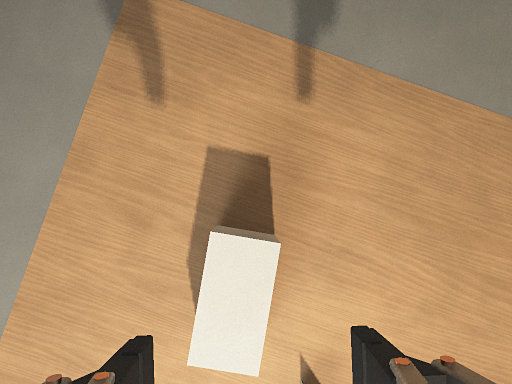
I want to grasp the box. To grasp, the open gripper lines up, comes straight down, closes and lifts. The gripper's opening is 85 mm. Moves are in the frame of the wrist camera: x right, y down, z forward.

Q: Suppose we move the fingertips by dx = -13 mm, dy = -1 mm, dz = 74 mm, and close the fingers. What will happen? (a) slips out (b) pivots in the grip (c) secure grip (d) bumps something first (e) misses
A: c

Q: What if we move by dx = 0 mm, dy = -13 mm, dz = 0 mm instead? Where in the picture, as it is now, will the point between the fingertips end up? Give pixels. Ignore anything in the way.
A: (253, 331)

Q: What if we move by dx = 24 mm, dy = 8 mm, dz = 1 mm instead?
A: (308, 378)

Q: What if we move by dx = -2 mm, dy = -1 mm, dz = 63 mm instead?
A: (251, 307)
